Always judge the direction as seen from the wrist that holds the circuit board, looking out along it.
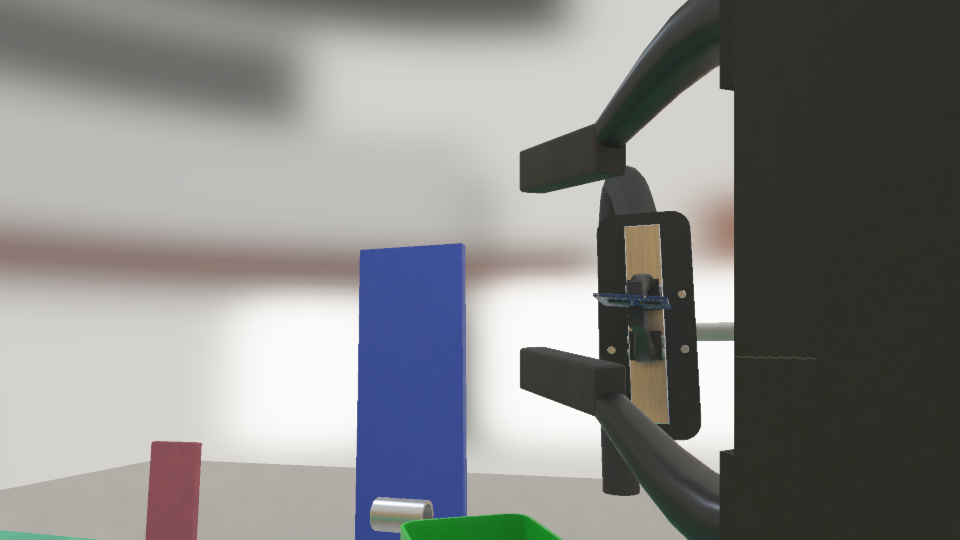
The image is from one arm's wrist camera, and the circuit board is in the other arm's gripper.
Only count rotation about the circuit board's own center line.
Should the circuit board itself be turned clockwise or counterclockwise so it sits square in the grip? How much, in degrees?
Clockwise, 6 degrees
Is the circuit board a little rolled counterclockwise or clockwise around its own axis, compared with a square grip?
Counterclockwise
